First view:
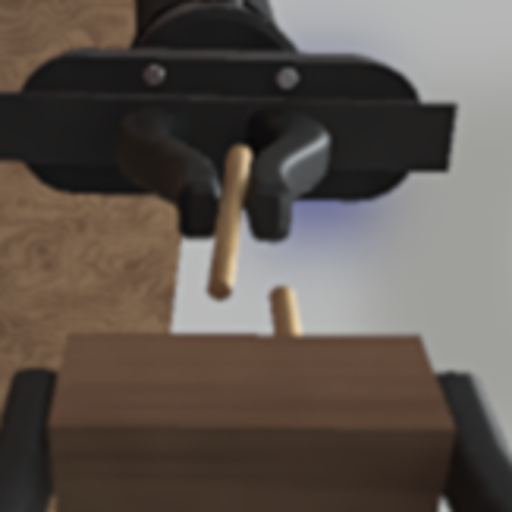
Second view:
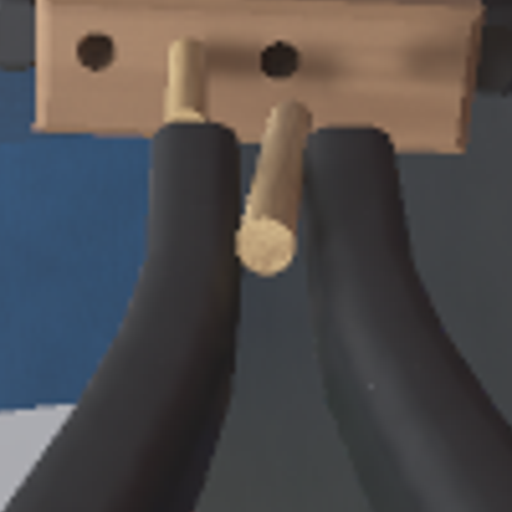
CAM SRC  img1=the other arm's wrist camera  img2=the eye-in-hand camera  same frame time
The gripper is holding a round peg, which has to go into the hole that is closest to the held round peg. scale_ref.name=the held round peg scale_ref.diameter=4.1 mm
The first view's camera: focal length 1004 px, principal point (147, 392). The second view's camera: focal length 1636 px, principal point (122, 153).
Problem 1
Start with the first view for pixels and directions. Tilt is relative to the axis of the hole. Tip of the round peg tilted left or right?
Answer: Left
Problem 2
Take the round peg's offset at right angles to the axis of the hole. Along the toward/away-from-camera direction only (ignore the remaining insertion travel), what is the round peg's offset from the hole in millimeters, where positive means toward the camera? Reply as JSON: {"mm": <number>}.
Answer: {"mm": 1}
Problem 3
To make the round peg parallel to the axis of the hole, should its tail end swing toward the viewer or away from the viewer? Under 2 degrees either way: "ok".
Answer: Away
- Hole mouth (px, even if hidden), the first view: (222, 368)
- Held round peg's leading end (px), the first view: (219, 290)
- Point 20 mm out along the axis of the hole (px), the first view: (218, 300)
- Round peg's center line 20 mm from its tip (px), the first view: (229, 221)
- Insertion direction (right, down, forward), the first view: [-0.04, 0.56, -0.83]
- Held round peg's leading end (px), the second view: (291, 120)
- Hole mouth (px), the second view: (280, 61)
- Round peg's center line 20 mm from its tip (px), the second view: (281, 170)
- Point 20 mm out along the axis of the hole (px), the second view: (289, 129)
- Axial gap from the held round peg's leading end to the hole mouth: 21 mm
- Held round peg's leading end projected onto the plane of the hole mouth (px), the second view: (281, 49)
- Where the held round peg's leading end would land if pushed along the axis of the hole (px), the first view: (222, 361)
